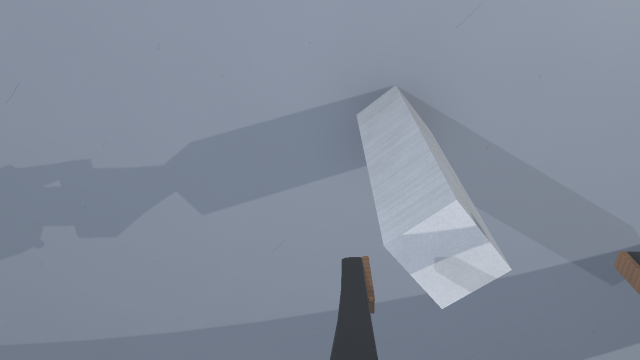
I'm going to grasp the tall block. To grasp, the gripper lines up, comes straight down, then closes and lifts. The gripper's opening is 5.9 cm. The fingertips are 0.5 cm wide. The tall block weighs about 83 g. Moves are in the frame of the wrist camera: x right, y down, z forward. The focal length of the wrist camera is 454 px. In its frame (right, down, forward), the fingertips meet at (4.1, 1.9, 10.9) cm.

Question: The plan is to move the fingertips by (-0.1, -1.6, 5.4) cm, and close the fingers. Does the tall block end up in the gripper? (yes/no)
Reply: yes
